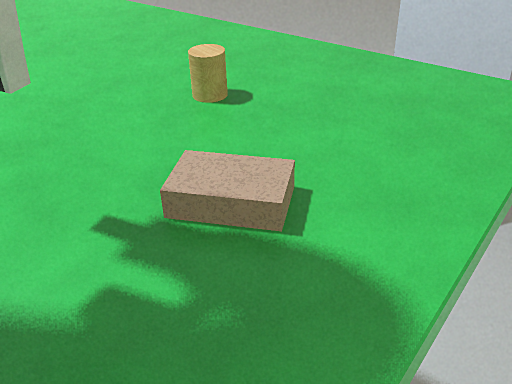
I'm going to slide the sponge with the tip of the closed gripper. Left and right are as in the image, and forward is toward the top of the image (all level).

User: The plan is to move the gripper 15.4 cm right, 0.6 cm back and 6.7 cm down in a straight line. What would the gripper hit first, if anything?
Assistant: Nothing
